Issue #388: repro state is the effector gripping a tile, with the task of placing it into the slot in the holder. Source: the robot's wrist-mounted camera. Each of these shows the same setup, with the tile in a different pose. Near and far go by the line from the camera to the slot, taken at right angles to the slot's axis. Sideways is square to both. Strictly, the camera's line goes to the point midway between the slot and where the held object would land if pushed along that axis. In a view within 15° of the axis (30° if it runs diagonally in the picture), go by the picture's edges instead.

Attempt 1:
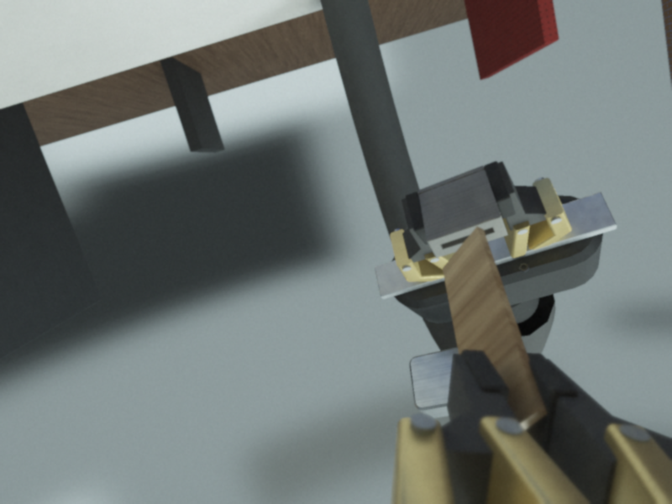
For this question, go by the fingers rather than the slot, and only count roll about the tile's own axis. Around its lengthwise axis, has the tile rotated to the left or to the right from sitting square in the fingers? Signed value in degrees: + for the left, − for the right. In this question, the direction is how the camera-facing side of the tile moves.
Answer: -24

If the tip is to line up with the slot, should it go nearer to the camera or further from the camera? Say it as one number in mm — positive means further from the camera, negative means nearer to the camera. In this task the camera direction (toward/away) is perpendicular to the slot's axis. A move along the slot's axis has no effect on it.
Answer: 13.8

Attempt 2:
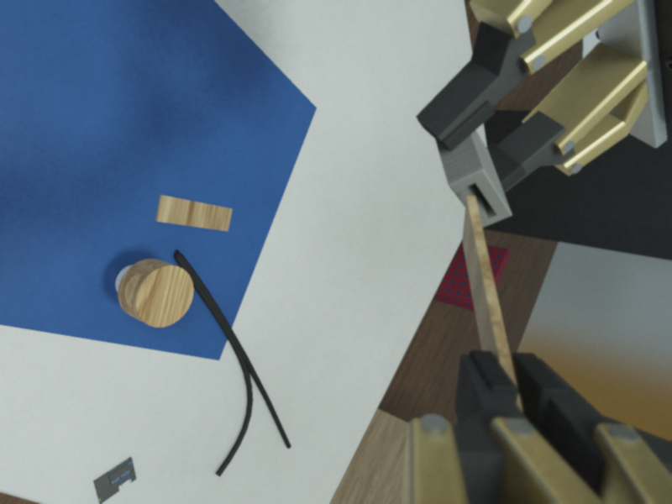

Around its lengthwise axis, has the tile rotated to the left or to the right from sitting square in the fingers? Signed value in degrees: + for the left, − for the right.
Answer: 10

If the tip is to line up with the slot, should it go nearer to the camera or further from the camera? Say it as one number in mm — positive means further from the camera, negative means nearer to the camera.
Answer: -0.7

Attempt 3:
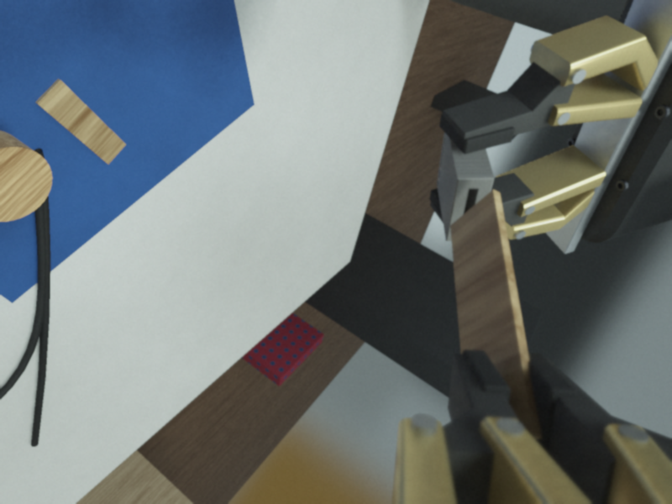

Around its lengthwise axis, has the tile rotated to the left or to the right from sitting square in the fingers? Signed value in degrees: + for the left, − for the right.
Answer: -25

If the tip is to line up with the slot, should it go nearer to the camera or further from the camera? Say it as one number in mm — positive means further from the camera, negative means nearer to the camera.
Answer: 6.2

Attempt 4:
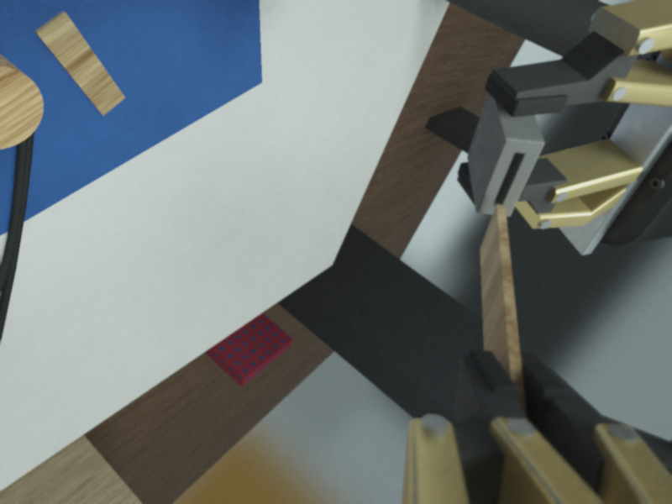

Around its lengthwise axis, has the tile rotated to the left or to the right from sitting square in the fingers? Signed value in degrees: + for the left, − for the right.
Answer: 0

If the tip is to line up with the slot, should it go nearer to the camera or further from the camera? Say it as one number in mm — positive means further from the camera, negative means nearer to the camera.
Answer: -15.1

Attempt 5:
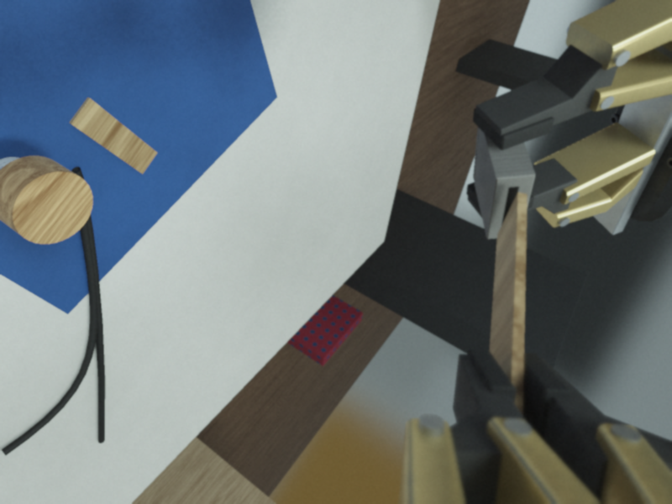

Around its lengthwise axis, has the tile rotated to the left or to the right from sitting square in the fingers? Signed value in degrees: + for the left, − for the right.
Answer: 0

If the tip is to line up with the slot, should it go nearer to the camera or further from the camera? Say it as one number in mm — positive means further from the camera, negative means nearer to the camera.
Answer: 1.9
